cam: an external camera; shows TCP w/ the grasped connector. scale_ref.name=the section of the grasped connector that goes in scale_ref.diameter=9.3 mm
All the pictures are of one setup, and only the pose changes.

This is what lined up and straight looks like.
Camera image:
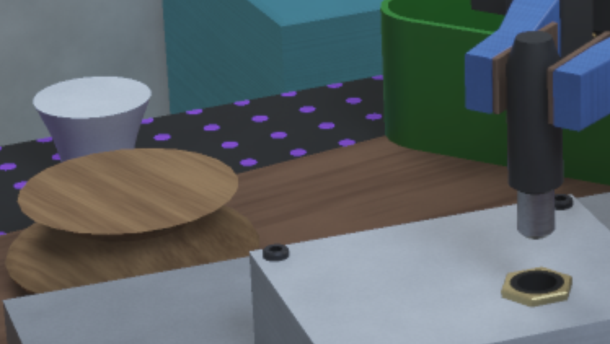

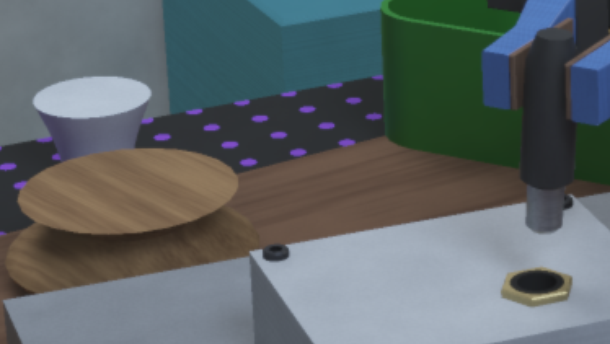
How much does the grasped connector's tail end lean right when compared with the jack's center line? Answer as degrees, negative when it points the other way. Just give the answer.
3.5
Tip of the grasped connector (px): (543, 228)
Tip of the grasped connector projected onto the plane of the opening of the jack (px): (544, 272)
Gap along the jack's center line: 12.0 mm

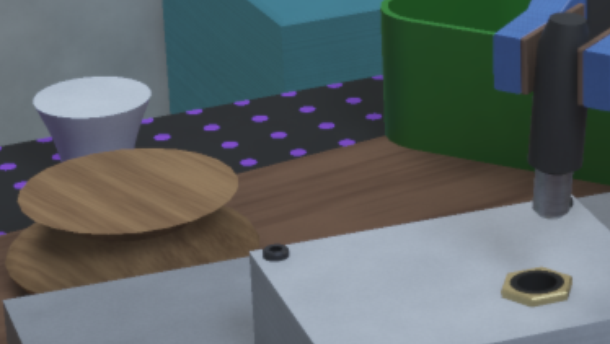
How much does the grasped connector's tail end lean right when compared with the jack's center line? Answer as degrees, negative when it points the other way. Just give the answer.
5.2
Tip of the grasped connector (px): (550, 213)
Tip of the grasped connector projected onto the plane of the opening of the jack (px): (551, 276)
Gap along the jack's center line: 17.1 mm

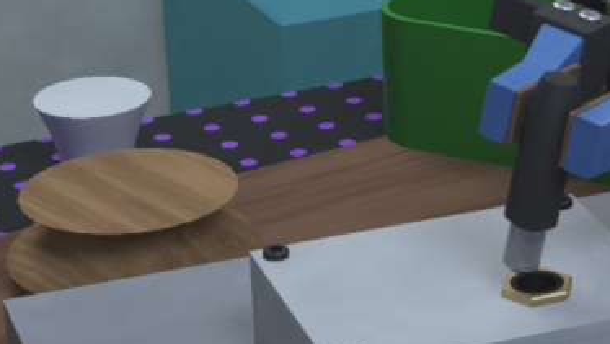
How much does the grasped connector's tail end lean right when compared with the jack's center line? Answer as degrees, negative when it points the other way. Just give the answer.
11.7
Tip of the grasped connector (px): (519, 267)
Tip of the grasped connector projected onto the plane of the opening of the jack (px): (520, 281)
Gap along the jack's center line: 3.8 mm

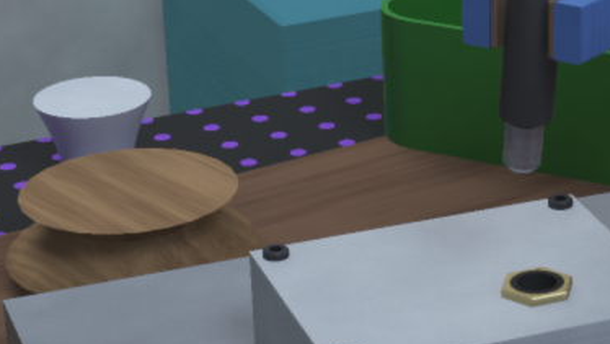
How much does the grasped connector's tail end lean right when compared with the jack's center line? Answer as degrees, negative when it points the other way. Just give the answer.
5.1
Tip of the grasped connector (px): (521, 166)
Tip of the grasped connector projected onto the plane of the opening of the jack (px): (523, 278)
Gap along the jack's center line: 30.3 mm

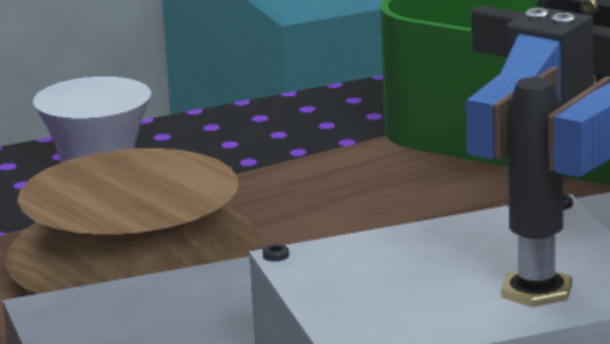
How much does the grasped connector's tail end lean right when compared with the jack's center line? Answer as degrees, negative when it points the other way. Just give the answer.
0.0
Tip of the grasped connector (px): (536, 277)
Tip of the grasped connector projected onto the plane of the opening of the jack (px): (537, 281)
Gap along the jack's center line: 1.1 mm

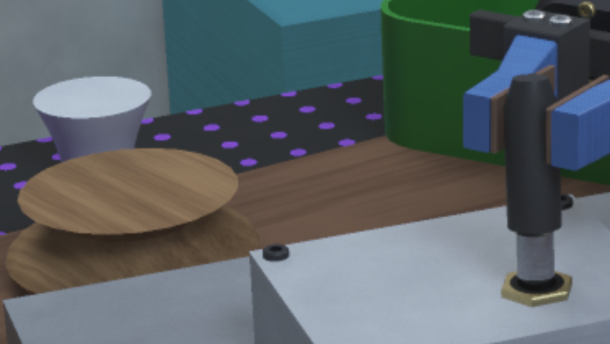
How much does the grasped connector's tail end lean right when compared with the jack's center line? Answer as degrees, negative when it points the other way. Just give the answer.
-0.9
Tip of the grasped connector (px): (536, 280)
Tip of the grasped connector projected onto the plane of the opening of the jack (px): (536, 282)
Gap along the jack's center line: 0.6 mm

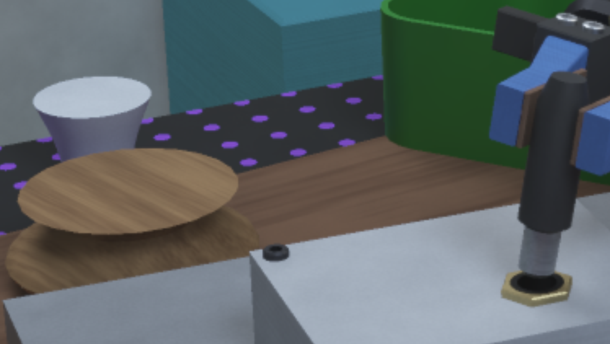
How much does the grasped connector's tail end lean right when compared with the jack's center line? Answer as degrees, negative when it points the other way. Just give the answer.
9.6
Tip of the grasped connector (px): (535, 273)
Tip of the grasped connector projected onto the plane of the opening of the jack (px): (535, 282)
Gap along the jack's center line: 2.5 mm
